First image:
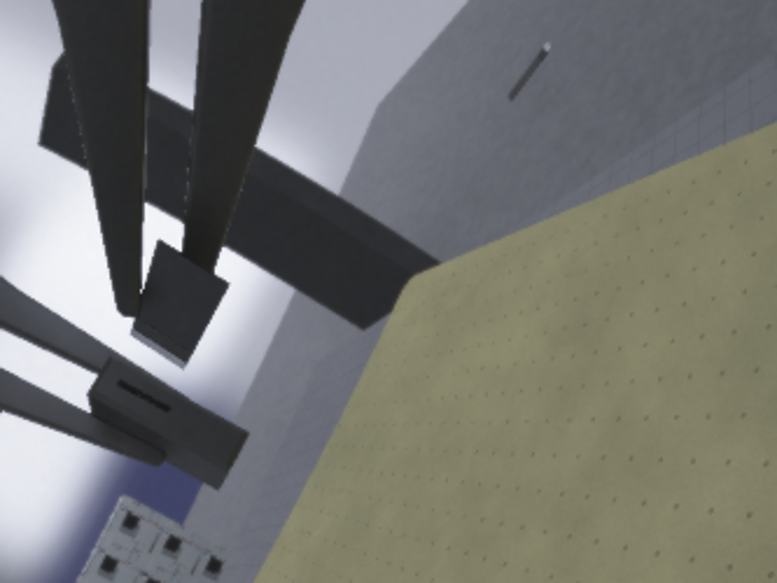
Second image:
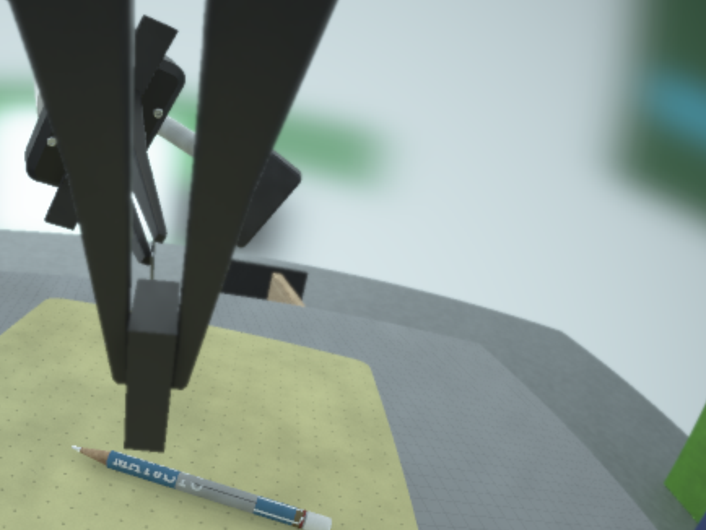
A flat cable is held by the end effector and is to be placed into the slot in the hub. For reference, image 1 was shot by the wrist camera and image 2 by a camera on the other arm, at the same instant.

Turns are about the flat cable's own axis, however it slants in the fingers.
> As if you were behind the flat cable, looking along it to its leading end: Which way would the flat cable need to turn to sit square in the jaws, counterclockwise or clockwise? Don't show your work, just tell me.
Counterclockwise
